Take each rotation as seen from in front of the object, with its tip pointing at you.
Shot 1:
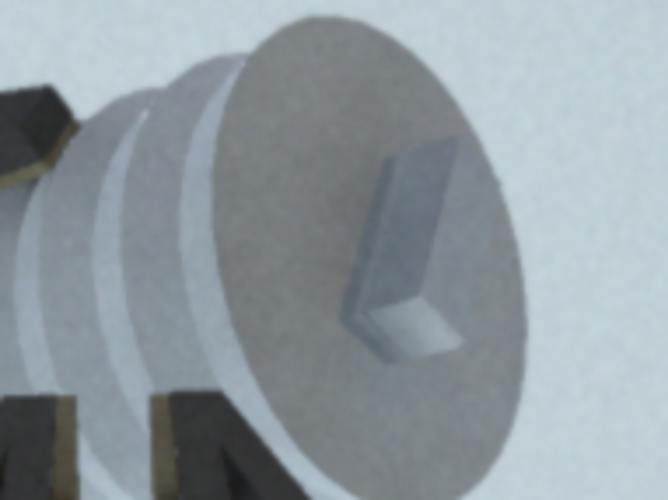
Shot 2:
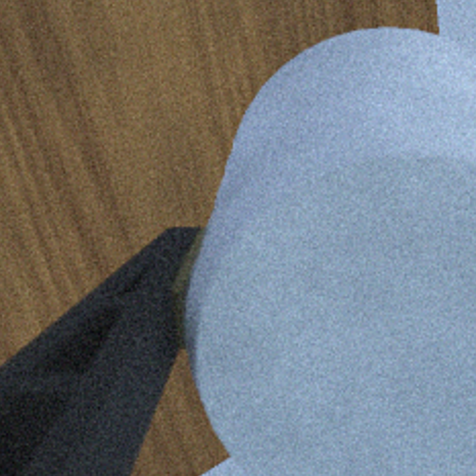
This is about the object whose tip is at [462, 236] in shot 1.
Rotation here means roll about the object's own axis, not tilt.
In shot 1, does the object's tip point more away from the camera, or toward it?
toward
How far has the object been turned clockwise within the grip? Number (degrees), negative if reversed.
-11
